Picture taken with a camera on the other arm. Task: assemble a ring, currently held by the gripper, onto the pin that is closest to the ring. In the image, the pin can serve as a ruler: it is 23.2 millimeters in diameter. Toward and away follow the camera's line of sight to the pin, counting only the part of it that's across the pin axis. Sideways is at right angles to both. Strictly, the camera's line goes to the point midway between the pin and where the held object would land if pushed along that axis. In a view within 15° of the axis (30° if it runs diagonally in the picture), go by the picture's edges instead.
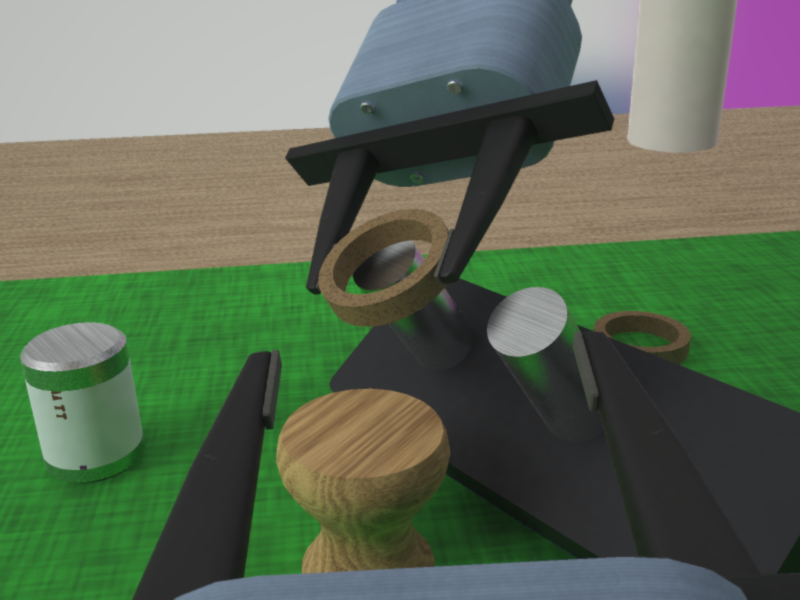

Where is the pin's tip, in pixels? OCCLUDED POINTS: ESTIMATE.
(383,261)
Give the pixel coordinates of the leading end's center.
(393,276)
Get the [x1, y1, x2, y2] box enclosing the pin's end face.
[352, 234, 415, 290]
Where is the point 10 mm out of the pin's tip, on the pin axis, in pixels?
(369,242)
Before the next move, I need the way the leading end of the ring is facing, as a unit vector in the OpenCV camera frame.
[0.40, 0.69, 0.60]
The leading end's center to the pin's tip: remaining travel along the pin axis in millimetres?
6 mm
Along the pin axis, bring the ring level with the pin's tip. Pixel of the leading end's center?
(402,288)
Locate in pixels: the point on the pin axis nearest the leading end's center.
(374,250)
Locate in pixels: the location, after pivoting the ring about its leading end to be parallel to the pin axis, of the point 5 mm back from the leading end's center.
(385,266)
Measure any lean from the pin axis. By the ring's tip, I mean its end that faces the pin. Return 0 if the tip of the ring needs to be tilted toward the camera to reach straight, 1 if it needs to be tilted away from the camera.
1
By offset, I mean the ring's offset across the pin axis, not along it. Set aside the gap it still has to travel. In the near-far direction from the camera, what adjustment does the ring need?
Move it farther from the camera.
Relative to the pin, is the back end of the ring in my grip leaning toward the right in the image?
Yes
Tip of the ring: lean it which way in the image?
Right
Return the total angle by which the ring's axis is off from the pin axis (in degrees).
8°
